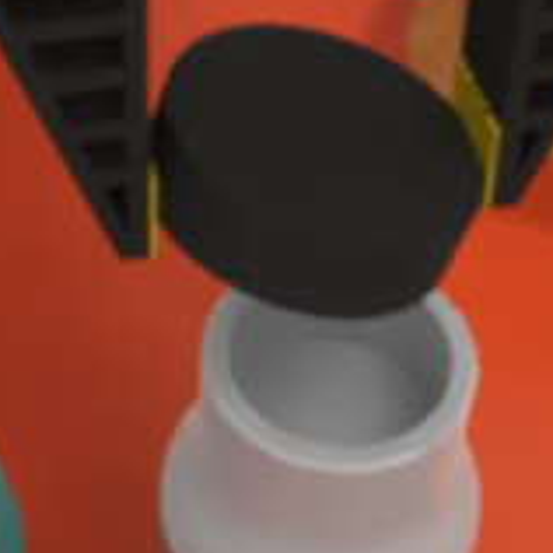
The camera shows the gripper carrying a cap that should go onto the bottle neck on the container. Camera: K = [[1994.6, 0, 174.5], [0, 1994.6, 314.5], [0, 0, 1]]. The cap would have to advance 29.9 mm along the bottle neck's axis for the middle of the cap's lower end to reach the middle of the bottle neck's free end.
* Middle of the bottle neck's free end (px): (339, 353)
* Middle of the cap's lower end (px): (296, 202)
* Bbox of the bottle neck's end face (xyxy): [208, 253, 472, 463]
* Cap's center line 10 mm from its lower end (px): (320, 147)
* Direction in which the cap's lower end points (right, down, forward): [-0.28, 0.69, 0.67]
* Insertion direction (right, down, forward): [-0.02, 0.62, 0.79]
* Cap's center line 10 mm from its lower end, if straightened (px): (301, 152)
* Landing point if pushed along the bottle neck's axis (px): (282, 335)
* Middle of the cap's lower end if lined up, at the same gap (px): (358, 221)
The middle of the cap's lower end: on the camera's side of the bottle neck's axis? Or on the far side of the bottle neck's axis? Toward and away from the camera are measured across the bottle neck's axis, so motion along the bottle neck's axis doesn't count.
Far side
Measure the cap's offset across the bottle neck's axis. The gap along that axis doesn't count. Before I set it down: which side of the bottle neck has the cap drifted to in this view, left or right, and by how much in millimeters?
Left, 8.7 millimeters
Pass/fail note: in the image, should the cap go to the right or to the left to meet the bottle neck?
To the right
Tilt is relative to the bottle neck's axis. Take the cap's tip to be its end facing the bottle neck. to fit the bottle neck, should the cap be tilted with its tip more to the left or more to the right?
right
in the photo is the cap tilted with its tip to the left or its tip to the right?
left
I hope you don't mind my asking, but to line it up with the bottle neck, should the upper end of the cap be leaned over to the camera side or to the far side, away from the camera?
Camera side
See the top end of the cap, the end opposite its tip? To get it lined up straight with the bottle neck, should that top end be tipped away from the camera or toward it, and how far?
Toward the camera, 10 degrees.
